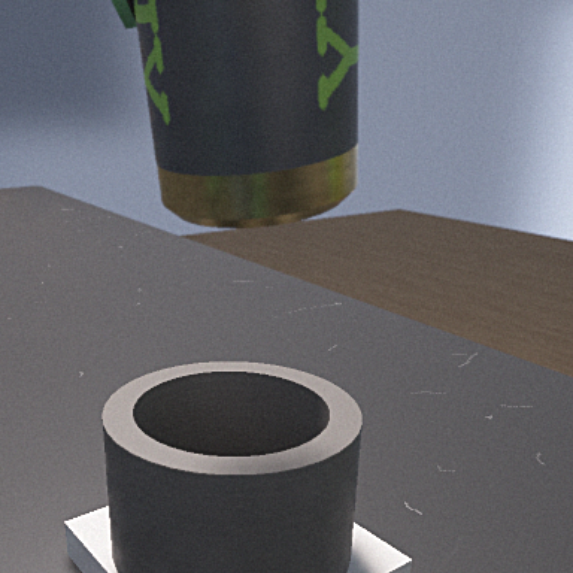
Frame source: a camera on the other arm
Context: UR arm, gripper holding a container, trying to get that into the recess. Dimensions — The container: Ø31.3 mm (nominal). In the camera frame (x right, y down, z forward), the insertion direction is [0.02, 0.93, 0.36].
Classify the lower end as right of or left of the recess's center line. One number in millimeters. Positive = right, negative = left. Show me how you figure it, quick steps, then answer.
Lower end at [258, 200], recess at [230, 408]
Gap along the axis ≈ 42.9 mm
Pushed straight in, it lands at [253, 435]
Its miss has a component of 23.6 px right
Scale that way ≈ 5.19 px/mm
Offset = 23.6 / 5.19 = 4.5 mm
=> 4.5
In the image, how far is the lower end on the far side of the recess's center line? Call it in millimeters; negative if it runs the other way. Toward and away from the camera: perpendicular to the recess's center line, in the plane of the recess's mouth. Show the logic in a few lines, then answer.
Lower end at [258, 200], recess at [230, 408]
Gap along the axis ≈ 42.9 mm
Pushed straight in, it lands at [253, 435]
Its miss has a component of 26.3 px toward the camera
Scale that way ≈ 2.32 px/mm
Offset = 26.3 / 2.32 = 11.3 mm
=> -11.3
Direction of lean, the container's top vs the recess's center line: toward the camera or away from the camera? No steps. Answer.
toward
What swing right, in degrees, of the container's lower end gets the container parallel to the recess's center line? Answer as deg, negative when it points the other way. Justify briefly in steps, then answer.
Lower end at [258, 200]
20 mm back along its center line: [249, 68]
If it were straight, that would be at [261, 66]
The difference has a component of 12.1 px left
At about 6.69 px/mm, that's 12.1 / 6.69 = 1.8 mm
Its top leans asin(1.8 / 20) = 5° that way, so its lower end points right
=> -5
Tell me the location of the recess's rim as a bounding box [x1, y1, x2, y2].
[133, 371, 329, 456]
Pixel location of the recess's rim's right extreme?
[329, 410]
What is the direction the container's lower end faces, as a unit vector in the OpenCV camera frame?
[0.12, 0.87, 0.48]
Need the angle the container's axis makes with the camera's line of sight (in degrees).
74°
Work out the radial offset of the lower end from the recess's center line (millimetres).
12.2 mm
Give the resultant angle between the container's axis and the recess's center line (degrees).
9°
